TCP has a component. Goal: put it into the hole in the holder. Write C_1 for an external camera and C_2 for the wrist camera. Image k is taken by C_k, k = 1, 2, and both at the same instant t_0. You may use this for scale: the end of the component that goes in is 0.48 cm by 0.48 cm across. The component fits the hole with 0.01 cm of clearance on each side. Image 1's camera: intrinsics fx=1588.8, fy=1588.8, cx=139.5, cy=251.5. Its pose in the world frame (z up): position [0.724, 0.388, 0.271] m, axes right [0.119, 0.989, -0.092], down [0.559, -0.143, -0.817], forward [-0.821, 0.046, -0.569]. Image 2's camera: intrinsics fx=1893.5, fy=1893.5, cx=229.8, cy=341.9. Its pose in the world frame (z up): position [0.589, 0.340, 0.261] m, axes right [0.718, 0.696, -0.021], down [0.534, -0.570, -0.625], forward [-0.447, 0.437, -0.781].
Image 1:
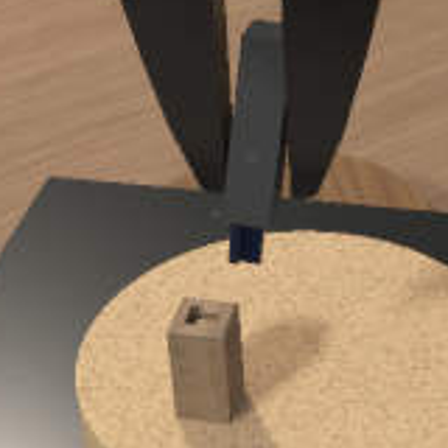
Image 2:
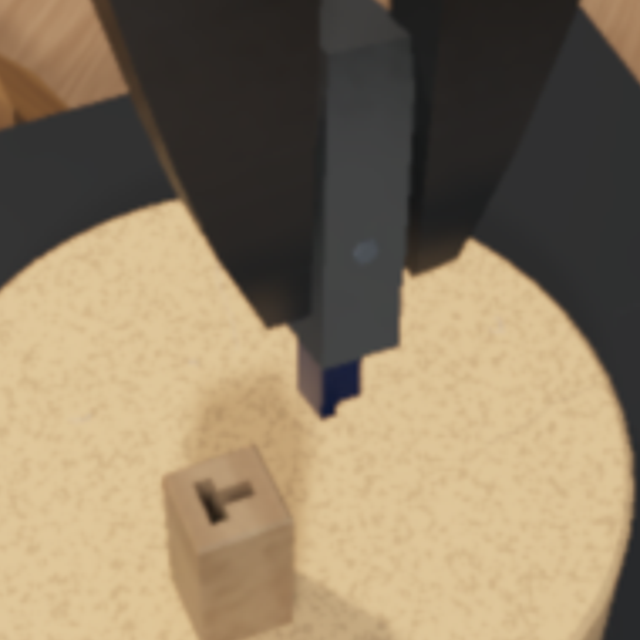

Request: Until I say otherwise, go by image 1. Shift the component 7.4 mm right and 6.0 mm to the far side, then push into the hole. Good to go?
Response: Not yet. That move goes the wrong way. Swing the component's upper end 10° left and 12° to the near side, pivoting on its bottom. Turn it 3° clockwise, as seen from its upper end. Shift the component 7.4 mm left and 6.0 mm to the far side. Then slide it straight in.
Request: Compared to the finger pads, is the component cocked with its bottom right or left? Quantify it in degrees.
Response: Left, 7°
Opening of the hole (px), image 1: [202, 315]
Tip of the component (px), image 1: [245, 260]
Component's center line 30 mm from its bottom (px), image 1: [267, 74]
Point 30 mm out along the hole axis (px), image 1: [189, 159]
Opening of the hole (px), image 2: [227, 495]
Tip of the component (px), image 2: [332, 399]
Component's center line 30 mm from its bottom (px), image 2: [340, 94]
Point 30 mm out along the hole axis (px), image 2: [218, 287]
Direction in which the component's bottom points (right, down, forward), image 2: [0.01, 0.81, 0.59]
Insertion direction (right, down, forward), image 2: [0.02, 0.62, 0.78]
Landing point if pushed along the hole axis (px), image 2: [329, 494]
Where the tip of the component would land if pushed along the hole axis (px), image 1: [250, 335]
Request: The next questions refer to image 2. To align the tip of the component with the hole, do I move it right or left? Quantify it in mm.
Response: Left, 9.5 mm
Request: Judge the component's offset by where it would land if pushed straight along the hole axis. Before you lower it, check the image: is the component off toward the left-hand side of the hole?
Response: No
